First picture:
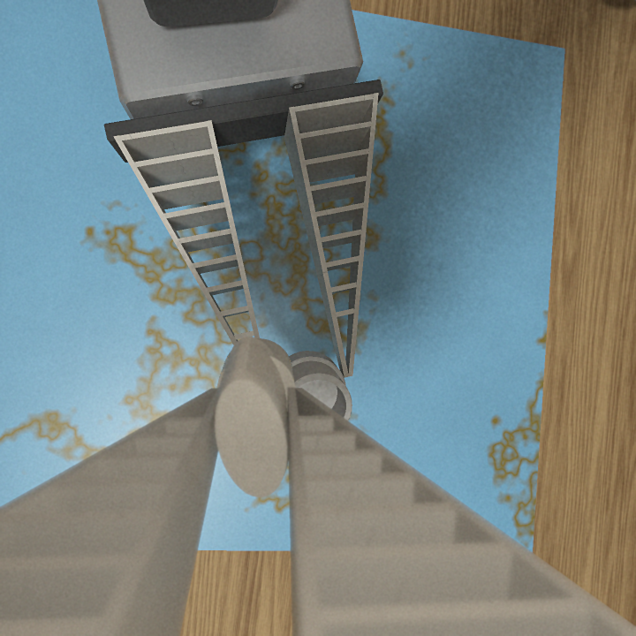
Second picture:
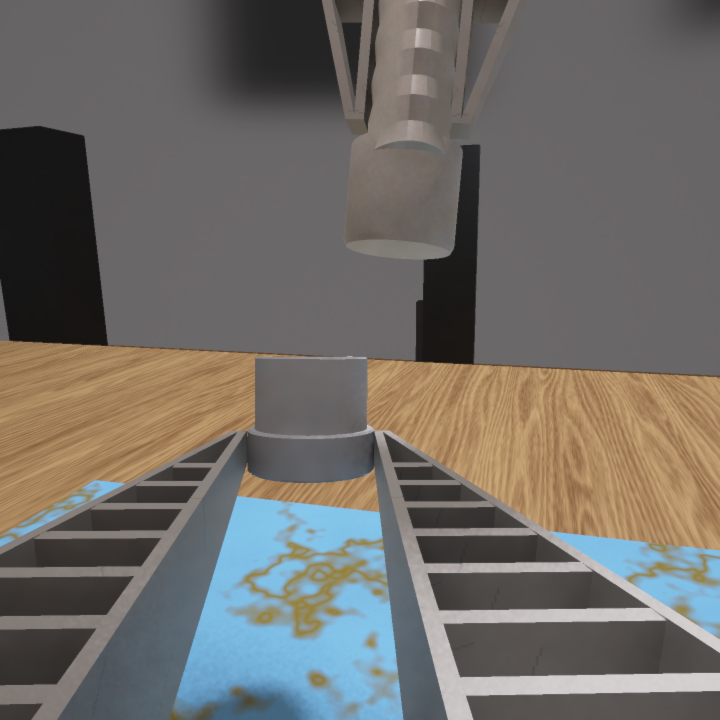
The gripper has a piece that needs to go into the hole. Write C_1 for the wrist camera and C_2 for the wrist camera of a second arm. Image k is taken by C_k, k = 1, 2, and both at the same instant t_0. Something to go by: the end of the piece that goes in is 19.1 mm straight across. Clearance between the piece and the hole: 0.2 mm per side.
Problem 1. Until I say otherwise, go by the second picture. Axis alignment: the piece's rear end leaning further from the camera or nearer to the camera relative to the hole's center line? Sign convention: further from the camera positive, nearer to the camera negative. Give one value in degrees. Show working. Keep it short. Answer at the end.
If it were straight, the piece would be seen about 100° from end-on
It's seen about 100° from end-on
Its rear end leans 100 - 100 = 0°
=> 0
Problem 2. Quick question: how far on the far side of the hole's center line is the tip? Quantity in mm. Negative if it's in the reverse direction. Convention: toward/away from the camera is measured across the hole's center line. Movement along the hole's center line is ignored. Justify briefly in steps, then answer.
The second picture: tip at [397, 250], hole at [311, 356]
The first picture: tip at [258, 370], hole at [317, 408]
Let g be the gap along the axis, d the offset away from the second picture's camera, and s the offset to the right in the second picture
s ≈ 16.4 mm
In the second picture it looks 18.5 mm out along the axis: 1.0 g + 0.01 d = 18.5
In the first picture it looks -16.3 mm out along the axis: 0.4 g + 0.89 d - 0.22 s = -16.3
Solving: g = 18.7 mm, d = -22.7 mm
=> -22.7
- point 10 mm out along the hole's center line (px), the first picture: [322, 420]
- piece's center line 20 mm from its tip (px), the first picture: [255, 395]
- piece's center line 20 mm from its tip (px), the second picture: [408, 133]
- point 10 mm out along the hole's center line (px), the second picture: [311, 309]
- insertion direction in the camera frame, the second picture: [0.00, 1.00, 0.01]
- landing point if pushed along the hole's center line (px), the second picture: [397, 357]
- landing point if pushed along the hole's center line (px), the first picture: [255, 353]
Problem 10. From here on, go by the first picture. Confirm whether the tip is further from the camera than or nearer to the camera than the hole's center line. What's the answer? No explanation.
nearer
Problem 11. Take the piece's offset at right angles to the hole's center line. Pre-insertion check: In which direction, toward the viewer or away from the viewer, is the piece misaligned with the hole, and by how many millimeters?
Toward the viewer, 24.7 mm
